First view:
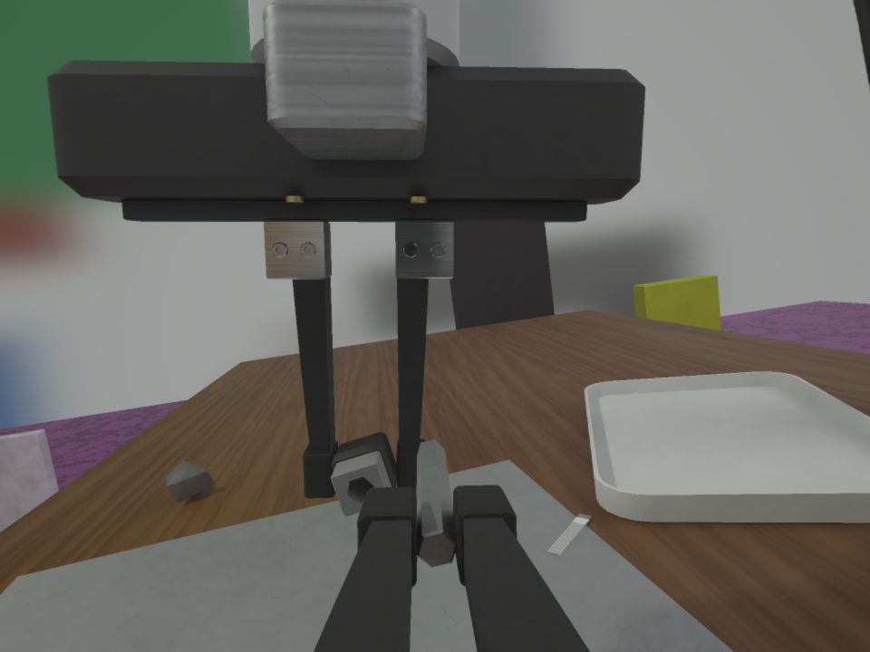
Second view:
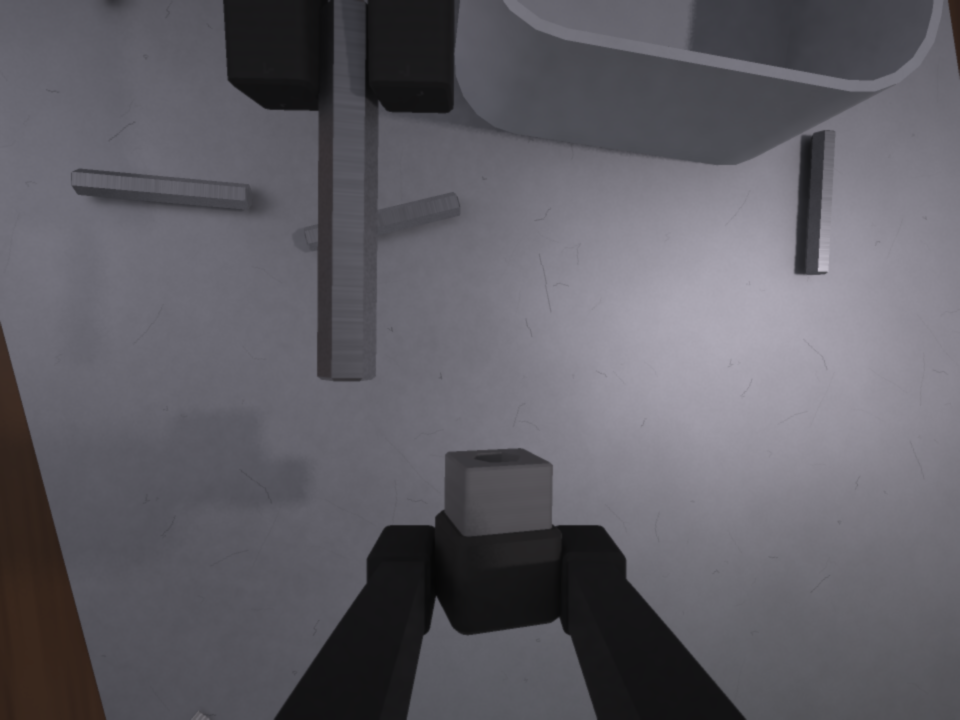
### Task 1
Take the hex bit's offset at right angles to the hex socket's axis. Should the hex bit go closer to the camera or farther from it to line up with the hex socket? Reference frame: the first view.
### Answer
Farther
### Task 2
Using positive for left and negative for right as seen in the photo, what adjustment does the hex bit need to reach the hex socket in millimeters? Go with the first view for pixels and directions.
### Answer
+18 mm
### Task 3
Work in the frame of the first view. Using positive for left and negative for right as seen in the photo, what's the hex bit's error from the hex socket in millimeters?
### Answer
-18 mm
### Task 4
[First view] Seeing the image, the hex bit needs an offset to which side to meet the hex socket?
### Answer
The left
